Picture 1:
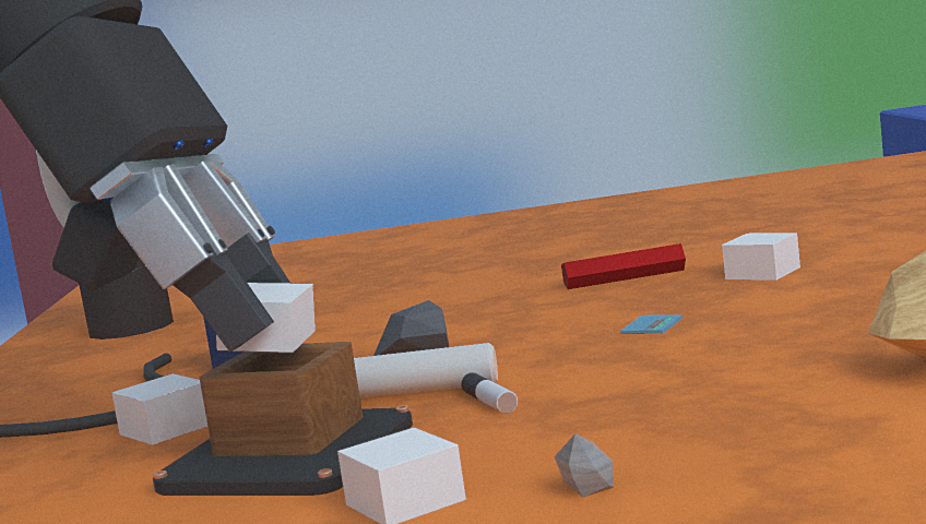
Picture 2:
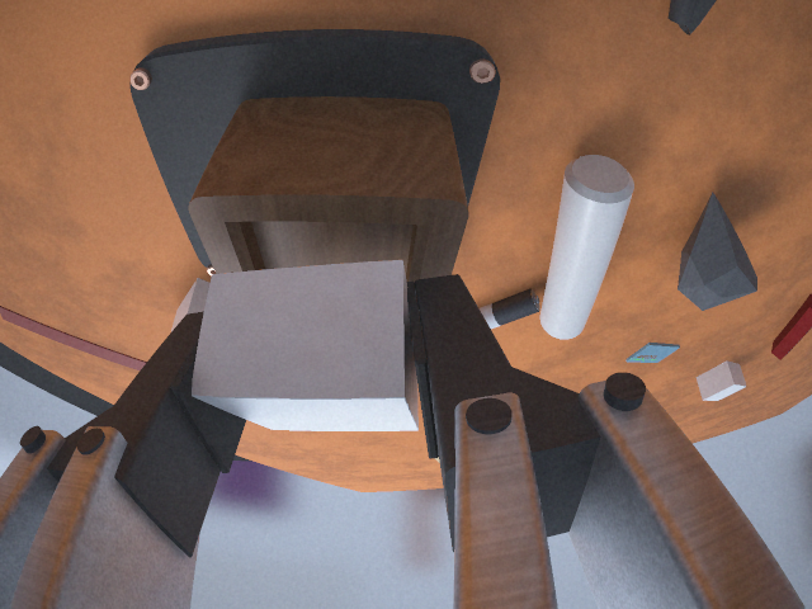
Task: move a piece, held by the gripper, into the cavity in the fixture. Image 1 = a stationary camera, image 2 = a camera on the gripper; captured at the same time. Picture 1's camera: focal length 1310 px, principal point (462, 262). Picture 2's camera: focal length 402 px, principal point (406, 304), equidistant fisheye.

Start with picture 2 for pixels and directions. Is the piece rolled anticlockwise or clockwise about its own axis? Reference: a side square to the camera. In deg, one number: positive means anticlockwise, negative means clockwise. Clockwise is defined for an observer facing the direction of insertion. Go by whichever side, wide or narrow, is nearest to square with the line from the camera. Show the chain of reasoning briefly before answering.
Across its leading end, its midline runs from (250, 313) to (410, 305)
Square to the camera, that would run from (243, 302) to (409, 315)
So it's rolled about 17° anticlockwise
=> 17
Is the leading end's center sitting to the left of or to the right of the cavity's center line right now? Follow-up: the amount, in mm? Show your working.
Leading end at (326, 309), cavity at (330, 283)
Gap along the axis ≈ 8.7 mm
Pushed straight in, it lands at (329, 274)
Its miss has a component of 1.6 px to the left
Scale that way ≈ 4.63 px/mm
Offset = 1.6 / 4.63 = 0.3 mm
=> 0.3 mm left
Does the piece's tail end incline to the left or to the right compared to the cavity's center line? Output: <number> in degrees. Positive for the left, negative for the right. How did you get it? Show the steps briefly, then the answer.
Leading end at (326, 309)
20 mm back along its center line: (320, 408)
If it were straight, that would be at (318, 405)
The difference has a component of 1.9 px to the right
At about 5.53 px/mm, that's 1.9 / 5.53 = 0.3 mm
Its tail end leans asin(0.3 / 20) = 1° that way, so its leading end points to the left
=> -1
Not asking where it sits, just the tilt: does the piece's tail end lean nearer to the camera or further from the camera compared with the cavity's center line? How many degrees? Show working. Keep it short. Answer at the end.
If it were straight, the piece would be seen about 59° from end-on
It's seen about 65° from end-on
Its tail end leans 65 - 59 = 6° further from the camera, so its leading end points nearer to the camera
=> 6° further
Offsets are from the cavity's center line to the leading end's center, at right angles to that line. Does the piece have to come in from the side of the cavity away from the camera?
No
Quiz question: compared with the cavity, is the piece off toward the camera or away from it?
Toward it
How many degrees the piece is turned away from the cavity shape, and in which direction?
10° counterclockwise
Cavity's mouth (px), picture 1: (276, 359)
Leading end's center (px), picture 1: (267, 340)
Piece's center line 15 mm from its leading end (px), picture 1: (265, 307)
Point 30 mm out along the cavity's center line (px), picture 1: (265, 293)
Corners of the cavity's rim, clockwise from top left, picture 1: (223, 372), (261, 350), (328, 347), (293, 369)
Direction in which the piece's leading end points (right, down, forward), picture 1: [0.02, 0.98, 0.22]
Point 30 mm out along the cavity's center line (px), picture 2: (320, 417)
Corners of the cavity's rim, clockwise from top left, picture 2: (236, 229), (418, 232), (402, 324), (269, 320)
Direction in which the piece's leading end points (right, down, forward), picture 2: [-0.02, -0.90, 0.43]
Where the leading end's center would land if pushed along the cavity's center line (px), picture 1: (270, 359)
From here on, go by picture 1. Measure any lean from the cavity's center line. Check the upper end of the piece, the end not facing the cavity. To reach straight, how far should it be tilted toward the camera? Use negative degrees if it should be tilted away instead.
-3°
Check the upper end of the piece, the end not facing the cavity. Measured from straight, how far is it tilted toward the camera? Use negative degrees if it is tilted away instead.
3°
